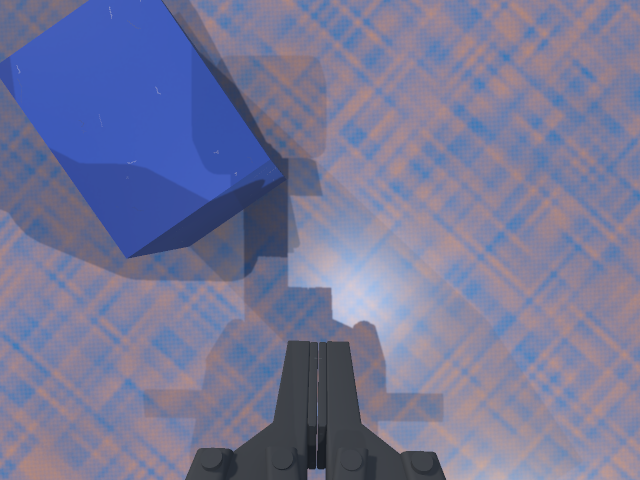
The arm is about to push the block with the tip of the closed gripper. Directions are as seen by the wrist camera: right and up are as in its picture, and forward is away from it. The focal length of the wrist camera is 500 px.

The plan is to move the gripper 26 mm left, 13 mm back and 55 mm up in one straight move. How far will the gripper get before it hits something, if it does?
About 43 mm

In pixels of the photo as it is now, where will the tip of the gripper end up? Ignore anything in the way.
[216, 165]

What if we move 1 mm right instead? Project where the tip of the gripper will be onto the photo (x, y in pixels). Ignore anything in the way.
[320, 365]

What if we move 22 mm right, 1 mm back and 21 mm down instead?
[396, 441]

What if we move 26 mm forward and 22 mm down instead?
[318, 411]
